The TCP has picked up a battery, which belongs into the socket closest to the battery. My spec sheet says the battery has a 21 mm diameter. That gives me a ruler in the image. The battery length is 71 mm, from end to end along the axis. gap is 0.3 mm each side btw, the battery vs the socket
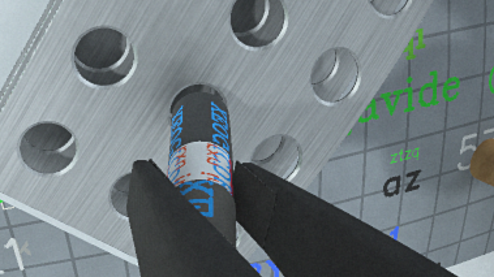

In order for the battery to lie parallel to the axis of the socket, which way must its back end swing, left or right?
right
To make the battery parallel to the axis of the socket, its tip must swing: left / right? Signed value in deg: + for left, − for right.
12
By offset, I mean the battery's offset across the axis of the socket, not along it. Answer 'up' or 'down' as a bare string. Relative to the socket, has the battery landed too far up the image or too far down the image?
up
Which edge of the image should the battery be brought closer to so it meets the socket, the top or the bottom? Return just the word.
bottom
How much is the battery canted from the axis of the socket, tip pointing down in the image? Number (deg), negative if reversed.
-10
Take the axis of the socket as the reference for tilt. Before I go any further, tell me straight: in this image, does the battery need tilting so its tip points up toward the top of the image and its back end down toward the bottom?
No
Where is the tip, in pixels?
(200, 117)
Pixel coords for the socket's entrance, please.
(197, 112)
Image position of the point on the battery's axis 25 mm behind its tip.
(200, 158)
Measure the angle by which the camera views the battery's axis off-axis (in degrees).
31
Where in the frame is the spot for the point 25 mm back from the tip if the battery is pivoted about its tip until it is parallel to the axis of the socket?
(219, 148)
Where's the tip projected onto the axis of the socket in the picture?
(203, 122)
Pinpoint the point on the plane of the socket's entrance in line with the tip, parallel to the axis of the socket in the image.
(194, 107)
